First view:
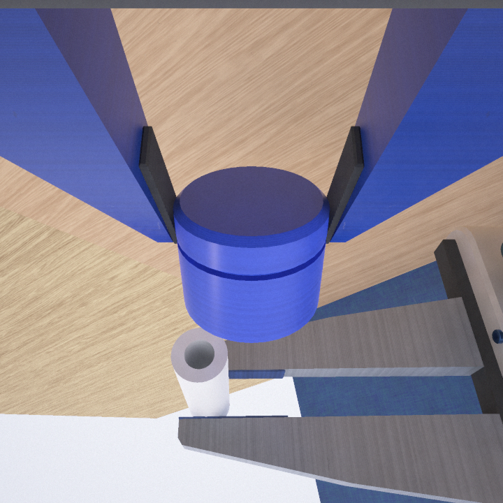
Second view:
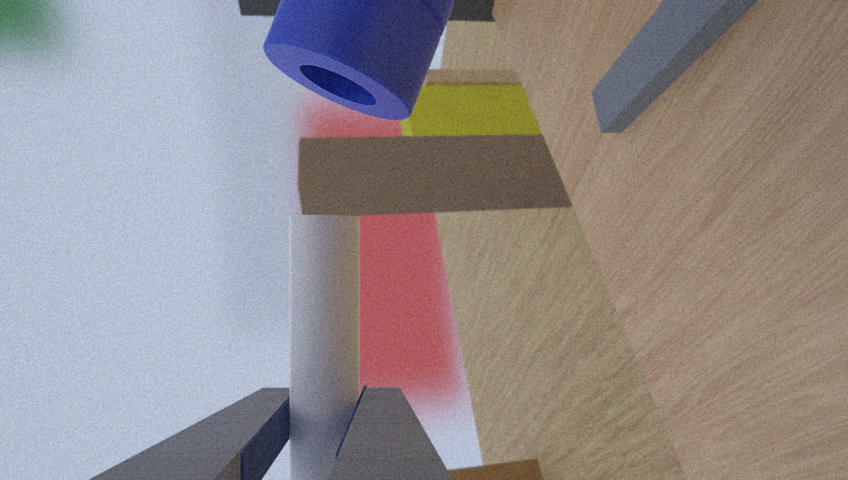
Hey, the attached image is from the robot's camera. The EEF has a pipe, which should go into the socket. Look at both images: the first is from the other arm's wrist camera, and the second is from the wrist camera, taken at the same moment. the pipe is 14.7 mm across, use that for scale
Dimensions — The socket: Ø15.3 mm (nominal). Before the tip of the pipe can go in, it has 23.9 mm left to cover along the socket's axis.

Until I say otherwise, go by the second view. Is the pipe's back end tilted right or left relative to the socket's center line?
Right
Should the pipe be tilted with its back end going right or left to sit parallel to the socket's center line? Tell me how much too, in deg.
21 degrees left
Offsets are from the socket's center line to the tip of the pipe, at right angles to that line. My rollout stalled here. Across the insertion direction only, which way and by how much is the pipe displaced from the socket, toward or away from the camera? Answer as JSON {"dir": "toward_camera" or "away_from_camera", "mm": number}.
{"dir": "away_from_camera", "mm": 12.1}
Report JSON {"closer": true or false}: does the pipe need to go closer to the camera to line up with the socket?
{"closer": true}
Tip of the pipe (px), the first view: (199, 354)
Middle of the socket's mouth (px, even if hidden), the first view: (251, 293)
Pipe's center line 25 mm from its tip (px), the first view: (205, 381)
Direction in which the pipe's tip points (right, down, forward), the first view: [0.03, -0.54, -0.84]
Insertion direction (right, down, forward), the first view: [0.00, -0.81, -0.59]
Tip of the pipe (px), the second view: (324, 216)
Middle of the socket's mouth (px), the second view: (338, 86)
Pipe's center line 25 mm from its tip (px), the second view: (324, 332)
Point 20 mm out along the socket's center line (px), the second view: (299, 184)
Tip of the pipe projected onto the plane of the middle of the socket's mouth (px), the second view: (365, 113)
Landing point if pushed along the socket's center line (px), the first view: (191, 283)
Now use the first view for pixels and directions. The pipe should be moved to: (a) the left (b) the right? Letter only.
b
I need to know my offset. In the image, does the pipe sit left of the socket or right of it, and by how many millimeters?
Left of it, 13.1 mm
